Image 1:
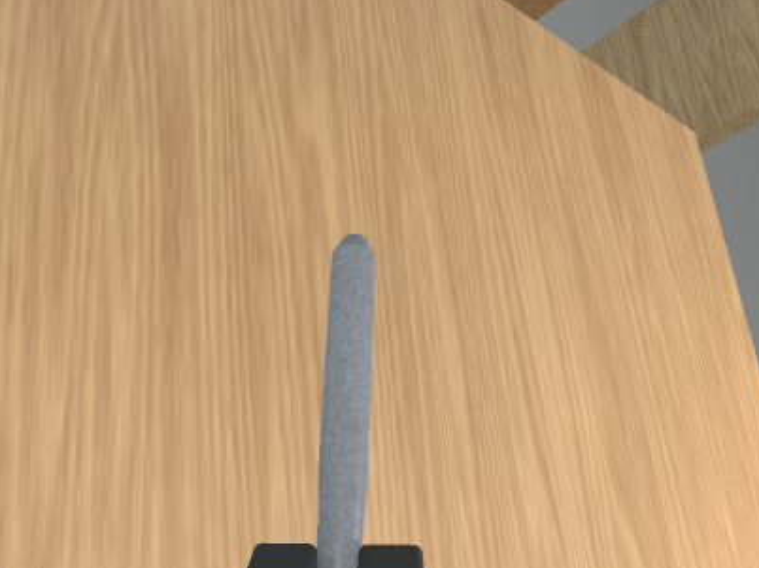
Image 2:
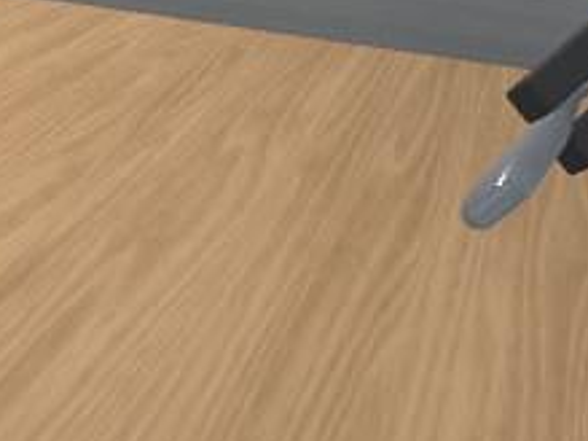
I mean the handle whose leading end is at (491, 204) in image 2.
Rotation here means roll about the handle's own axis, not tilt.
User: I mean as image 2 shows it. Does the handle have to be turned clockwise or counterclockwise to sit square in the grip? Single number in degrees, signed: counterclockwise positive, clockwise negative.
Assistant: 0
